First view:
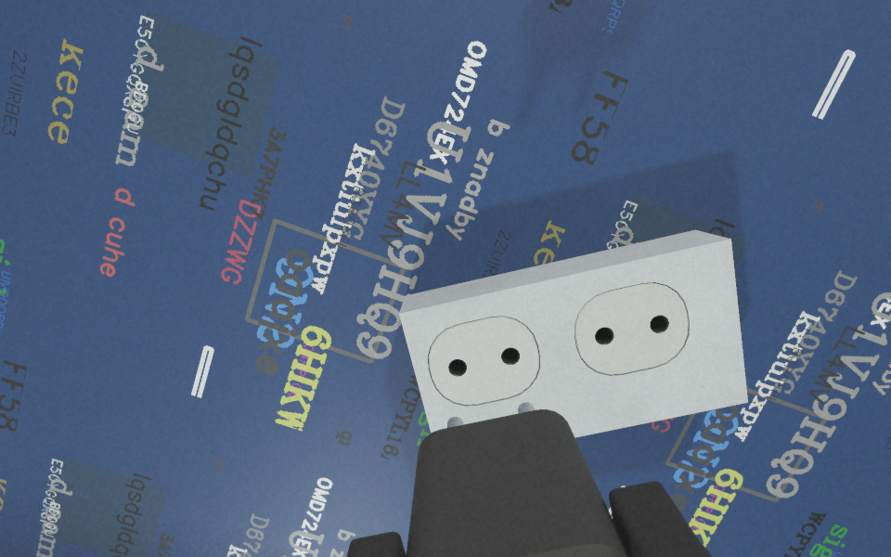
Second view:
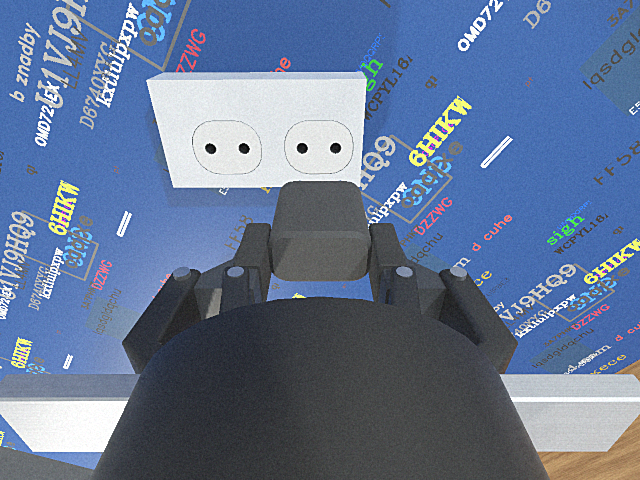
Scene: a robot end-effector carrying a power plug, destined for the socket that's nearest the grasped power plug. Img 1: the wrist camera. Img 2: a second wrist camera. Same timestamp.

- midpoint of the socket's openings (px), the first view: (484, 362)
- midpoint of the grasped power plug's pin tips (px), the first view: (490, 416)
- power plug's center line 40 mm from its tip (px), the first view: (507, 525)
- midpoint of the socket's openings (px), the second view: (318, 148)
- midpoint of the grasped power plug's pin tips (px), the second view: (320, 183)
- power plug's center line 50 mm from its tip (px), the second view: (320, 242)
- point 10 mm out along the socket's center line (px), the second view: (318, 154)
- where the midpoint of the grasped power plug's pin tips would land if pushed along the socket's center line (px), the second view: (320, 152)
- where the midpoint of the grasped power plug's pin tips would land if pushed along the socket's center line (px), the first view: (480, 355)
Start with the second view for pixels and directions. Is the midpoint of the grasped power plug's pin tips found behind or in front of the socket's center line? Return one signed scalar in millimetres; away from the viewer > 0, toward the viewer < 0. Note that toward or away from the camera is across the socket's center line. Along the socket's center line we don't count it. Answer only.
2.7
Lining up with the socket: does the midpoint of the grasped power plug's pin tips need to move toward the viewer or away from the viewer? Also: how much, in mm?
toward, 2.7 mm
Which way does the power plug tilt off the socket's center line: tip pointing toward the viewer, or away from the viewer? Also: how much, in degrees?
0°
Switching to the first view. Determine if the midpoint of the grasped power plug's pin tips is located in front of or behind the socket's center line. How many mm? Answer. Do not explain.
in front, 2.6 mm
